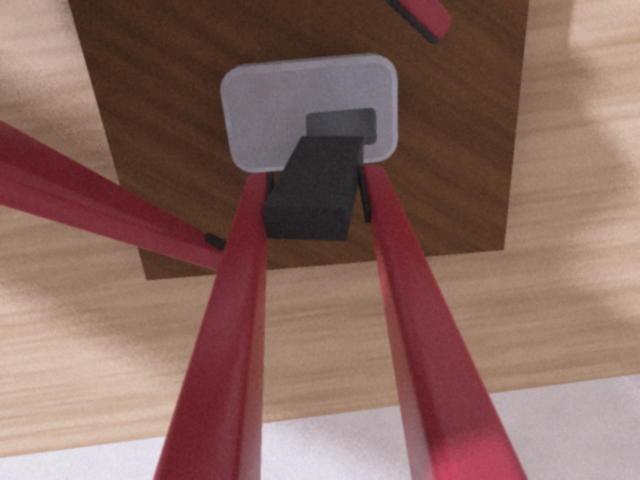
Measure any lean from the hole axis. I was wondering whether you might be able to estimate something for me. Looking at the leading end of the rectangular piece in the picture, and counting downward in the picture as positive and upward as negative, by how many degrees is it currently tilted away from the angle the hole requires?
-8°

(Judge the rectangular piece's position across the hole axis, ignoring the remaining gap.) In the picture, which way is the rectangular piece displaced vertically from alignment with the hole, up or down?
Down

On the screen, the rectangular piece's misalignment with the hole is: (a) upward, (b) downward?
(b) downward

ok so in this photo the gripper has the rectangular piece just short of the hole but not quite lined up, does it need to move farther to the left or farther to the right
farther to the right

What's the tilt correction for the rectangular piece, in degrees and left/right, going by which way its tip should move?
11° left
